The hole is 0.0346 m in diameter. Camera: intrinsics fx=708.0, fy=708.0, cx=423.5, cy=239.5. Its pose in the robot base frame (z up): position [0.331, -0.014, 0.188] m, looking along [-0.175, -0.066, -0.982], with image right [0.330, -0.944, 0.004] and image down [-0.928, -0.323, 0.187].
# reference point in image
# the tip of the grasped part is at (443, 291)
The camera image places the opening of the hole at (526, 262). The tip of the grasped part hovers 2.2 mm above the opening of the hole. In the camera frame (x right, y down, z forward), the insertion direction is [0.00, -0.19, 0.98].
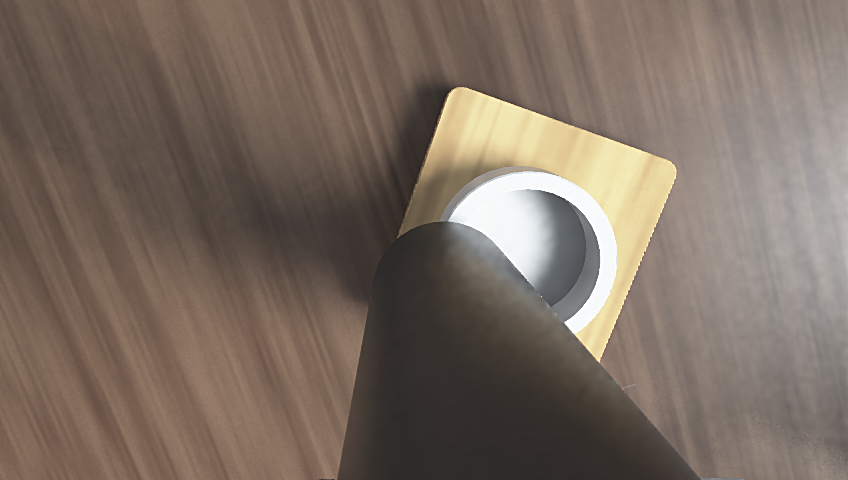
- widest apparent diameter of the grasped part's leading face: 141 px
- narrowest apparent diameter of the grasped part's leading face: 137 px
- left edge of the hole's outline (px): (452, 262)
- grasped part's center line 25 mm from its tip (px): (450, 319)
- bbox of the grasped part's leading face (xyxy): [372, 221, 513, 359]
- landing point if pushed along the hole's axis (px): (443, 289)

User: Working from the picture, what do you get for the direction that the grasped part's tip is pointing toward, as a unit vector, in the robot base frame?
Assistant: [-0.05, 0.01, -1.00]

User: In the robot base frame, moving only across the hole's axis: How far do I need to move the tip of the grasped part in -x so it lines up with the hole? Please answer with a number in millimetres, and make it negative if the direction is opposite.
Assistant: -12.3

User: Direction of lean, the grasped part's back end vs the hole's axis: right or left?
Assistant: right

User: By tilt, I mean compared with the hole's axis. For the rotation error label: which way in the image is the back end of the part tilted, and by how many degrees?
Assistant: Right, 2°

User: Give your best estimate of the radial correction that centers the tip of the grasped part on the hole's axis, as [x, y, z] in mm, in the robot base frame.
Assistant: [12.3, -16.3, 0.0]

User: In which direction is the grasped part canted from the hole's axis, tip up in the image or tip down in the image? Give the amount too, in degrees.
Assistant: 2° down

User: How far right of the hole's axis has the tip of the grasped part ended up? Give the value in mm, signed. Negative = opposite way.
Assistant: -19.4

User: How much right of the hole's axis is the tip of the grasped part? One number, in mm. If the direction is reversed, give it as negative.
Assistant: -19.4

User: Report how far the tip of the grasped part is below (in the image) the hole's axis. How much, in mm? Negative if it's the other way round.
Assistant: 6.3

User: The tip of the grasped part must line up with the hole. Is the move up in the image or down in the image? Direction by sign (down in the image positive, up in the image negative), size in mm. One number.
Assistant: -6.3
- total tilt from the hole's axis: 3°
